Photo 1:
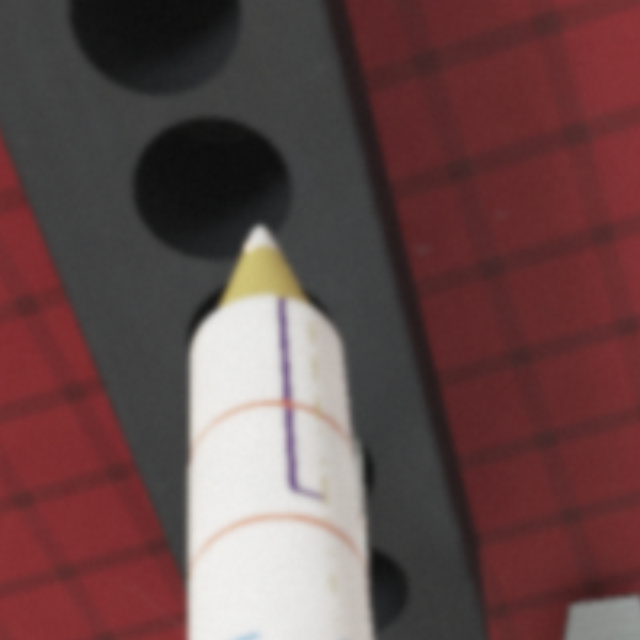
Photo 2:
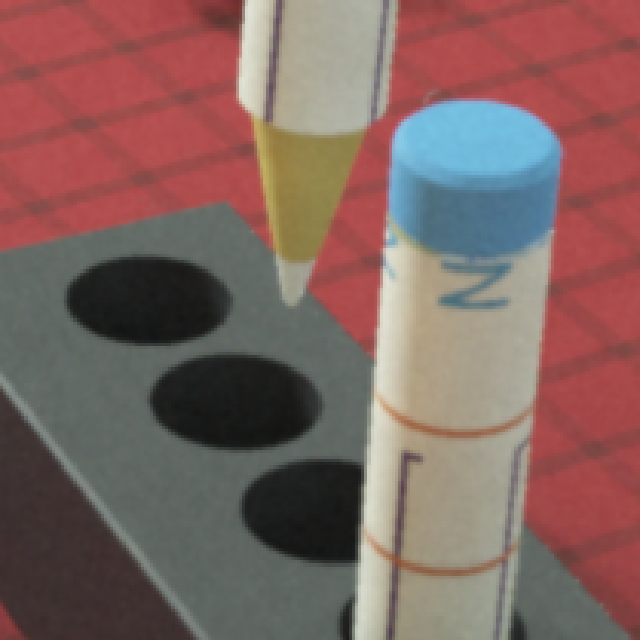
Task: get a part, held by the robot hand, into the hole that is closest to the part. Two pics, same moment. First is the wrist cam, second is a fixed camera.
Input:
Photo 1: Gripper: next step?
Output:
Tilt the part's back end 2° to the left, pivoting on its leading end. Shift the part 5.9 mm to the left and 1.4 mm away from the viewer. Then slide it straight in.
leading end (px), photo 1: [260, 233]
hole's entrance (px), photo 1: [212, 190]
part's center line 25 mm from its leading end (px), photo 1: [267, 359]
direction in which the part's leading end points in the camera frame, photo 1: [-0.06, -0.68, 0.74]
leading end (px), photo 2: [291, 302]
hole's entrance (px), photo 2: [235, 401]
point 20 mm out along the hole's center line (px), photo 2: [243, 245]
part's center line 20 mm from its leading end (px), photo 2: [308, 140]
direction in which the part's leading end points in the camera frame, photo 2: [-0.08, 0.77, 0.63]
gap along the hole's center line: 11.7 mm
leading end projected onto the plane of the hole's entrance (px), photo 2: [286, 391]
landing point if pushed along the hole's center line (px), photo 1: [261, 183]
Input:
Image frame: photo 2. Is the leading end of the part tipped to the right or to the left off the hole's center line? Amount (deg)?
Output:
2° left
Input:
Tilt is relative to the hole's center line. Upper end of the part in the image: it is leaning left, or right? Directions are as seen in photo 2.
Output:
right
